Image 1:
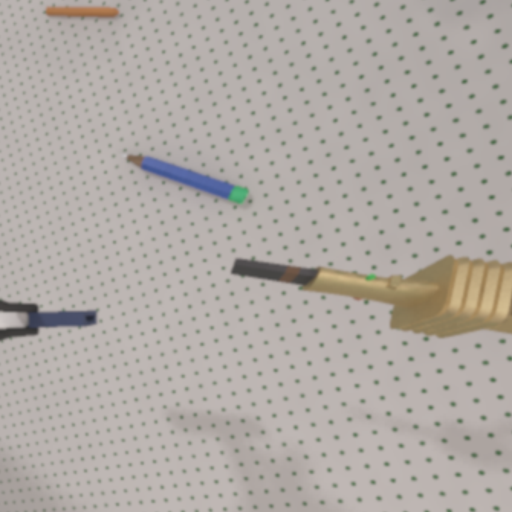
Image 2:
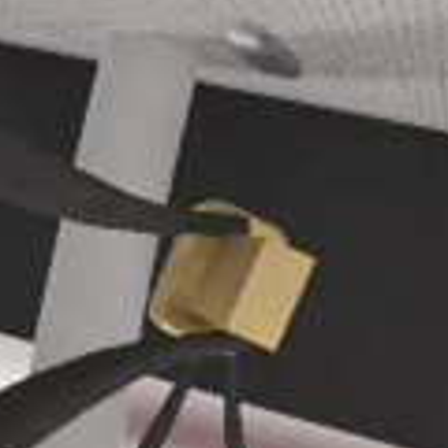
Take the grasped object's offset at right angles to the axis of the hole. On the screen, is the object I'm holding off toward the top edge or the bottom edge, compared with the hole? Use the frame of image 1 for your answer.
top
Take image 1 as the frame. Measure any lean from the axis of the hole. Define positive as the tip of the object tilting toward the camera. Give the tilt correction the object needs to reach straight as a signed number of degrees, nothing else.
2
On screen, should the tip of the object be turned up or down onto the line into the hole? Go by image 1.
down
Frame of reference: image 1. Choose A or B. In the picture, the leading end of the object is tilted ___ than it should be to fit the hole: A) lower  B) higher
B
